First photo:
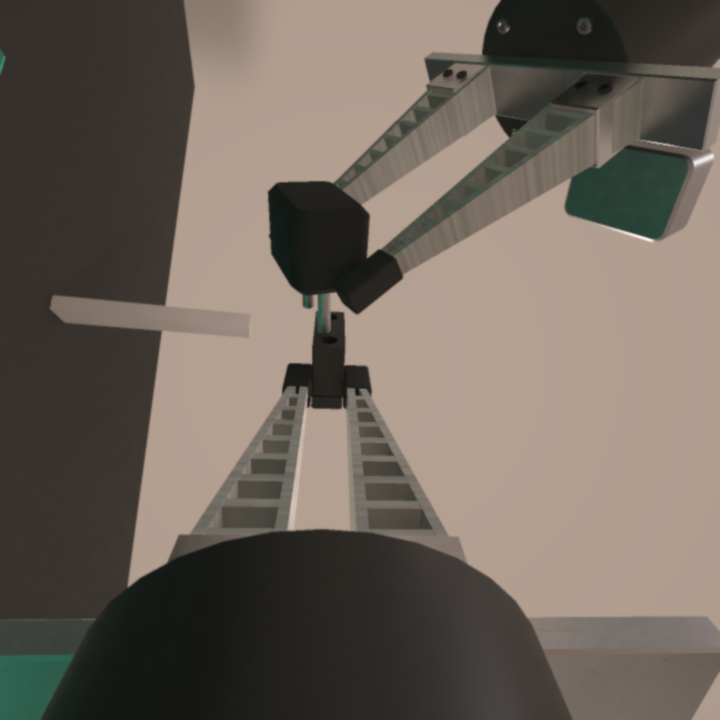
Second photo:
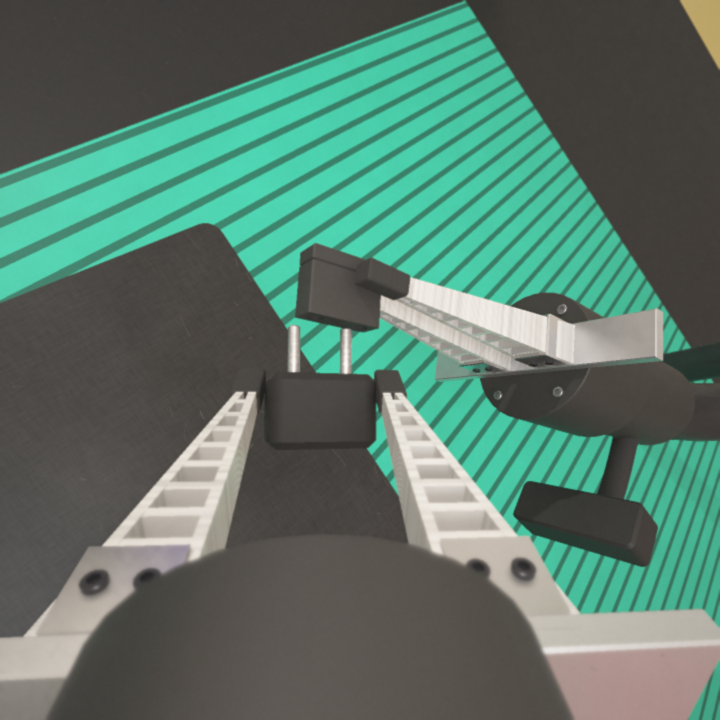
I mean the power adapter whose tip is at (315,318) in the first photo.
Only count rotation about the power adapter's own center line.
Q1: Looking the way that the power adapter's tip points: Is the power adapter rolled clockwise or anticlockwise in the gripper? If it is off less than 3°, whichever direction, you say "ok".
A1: Clockwise
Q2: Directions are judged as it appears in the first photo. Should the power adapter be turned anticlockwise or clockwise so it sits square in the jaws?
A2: Anticlockwise
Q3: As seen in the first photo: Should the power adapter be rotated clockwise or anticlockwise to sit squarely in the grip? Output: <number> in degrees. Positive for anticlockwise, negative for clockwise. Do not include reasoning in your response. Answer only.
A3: +11
